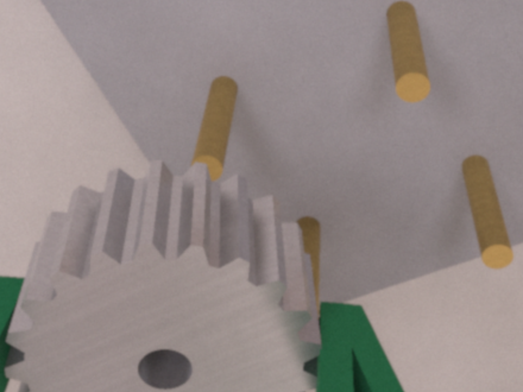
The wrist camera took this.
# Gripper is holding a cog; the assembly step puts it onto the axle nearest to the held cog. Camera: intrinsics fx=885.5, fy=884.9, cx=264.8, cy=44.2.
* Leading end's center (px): [172, 276]
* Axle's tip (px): [206, 168]
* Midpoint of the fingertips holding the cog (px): [173, 308]
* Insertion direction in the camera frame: [0.07, -0.46, 0.89]
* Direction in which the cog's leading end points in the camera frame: [-0.04, -0.44, 0.90]
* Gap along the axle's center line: 39.5 mm
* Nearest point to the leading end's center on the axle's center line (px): [166, 352]
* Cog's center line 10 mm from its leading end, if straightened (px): [158, 340]
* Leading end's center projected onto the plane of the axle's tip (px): [212, 104]
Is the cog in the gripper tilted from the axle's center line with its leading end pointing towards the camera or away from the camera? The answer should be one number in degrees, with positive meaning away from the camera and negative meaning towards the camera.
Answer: 2
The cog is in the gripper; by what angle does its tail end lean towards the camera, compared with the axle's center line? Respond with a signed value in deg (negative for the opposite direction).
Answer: 2
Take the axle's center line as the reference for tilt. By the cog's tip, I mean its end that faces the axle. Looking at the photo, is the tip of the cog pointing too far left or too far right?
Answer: It's pointing too far left.
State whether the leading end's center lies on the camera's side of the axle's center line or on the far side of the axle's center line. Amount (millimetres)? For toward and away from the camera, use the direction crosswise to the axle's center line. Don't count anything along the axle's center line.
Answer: 12.4 mm to the camera's side
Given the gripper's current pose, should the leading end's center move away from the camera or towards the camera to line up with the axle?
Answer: Away
